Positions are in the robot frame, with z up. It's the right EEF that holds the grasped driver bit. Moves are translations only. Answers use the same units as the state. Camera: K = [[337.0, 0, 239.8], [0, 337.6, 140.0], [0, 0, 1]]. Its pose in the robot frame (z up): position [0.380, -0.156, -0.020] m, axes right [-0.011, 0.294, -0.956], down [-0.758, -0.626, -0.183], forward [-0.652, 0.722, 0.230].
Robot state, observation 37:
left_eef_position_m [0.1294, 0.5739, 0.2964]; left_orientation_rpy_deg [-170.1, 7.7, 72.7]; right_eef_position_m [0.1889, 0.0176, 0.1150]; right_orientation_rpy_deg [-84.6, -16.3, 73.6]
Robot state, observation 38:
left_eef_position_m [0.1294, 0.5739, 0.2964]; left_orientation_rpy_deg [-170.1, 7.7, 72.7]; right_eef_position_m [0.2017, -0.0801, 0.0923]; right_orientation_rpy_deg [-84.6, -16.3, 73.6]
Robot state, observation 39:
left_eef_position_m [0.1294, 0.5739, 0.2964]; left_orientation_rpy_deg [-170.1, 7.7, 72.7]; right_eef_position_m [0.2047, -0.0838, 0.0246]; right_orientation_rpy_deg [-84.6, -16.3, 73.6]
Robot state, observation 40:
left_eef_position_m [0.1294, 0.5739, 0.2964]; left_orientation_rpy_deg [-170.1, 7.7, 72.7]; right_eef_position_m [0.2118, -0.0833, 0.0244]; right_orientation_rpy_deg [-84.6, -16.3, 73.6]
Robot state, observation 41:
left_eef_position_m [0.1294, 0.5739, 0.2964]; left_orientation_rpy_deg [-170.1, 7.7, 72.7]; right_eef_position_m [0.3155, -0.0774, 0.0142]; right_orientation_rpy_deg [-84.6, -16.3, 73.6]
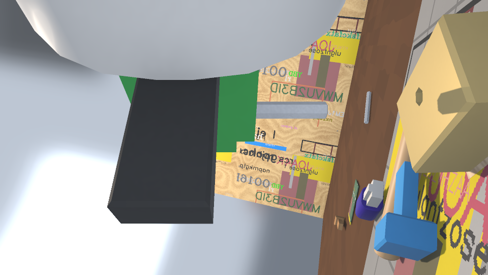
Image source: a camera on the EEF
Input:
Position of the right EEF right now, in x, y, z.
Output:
[0.3155, -0.0774, 0.0142]

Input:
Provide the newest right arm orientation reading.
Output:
[-84.6, -16.3, 73.6]
